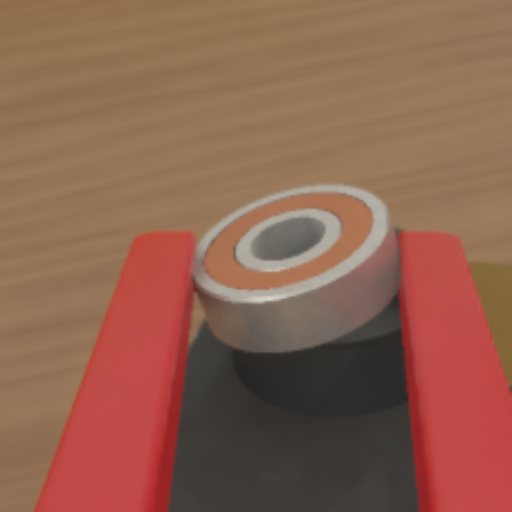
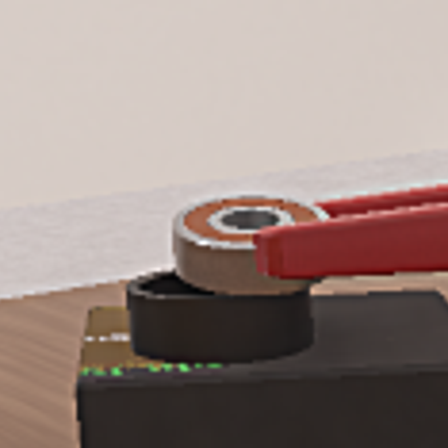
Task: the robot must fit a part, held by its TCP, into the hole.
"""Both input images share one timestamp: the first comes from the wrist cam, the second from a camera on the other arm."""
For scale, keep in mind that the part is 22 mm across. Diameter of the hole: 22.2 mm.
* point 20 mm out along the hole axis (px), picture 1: [326, 121]
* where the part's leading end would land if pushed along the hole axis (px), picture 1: [306, 307]

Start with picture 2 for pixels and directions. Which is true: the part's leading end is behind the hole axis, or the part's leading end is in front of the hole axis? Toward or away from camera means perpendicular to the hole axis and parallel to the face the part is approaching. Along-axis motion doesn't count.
in front

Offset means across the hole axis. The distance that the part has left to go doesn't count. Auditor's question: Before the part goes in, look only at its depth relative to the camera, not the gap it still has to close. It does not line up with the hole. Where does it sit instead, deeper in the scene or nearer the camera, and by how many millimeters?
Nearer the camera, 2.2 mm
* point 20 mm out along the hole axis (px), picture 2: [202, 139]
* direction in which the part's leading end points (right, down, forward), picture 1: [0.27, 0.83, 0.49]
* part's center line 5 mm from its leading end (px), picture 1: [292, 251]
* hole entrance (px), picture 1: [338, 282]
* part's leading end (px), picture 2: [253, 265]
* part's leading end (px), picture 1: [304, 289]
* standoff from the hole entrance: 2.3 mm
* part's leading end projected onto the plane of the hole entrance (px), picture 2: [254, 281]
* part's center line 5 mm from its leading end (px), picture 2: [251, 230]

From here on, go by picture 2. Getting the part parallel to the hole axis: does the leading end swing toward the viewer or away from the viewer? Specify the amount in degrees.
11° toward
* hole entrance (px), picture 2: [216, 280]

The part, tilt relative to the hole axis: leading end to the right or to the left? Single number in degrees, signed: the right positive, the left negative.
-2

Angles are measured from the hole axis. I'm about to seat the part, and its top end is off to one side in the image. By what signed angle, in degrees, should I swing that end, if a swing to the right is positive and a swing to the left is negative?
-2°

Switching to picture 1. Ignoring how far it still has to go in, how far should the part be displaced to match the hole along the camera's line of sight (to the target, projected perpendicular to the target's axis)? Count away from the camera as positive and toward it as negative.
+4.3 mm

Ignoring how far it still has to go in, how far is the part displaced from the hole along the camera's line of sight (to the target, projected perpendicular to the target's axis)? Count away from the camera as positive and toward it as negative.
-4.3 mm
